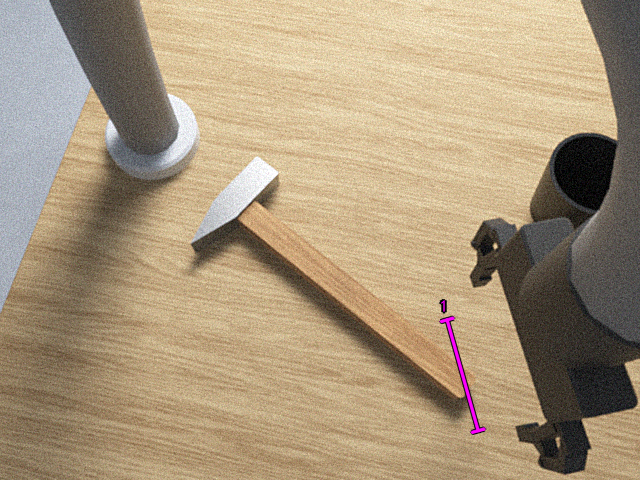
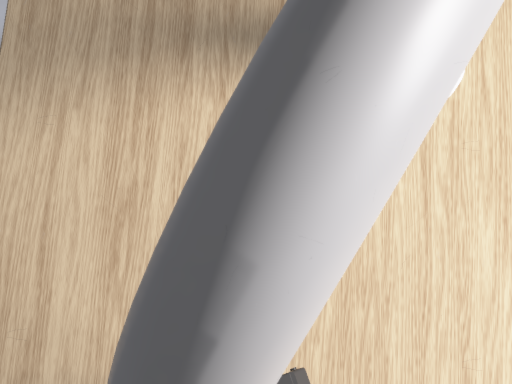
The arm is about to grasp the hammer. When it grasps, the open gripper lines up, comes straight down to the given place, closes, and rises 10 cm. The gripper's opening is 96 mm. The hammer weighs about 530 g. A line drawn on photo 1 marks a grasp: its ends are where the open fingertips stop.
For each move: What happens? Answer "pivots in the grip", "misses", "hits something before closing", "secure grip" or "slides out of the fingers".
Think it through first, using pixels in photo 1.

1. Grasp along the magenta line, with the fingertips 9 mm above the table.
Open fingertips: [447, 319] and [478, 430]
Way in: clear.
The fingers overlap it by 11 mm from their tips.
They meet a corner or a slope.
That's too steep for friction to hold.
Answer: slides out of the fingers
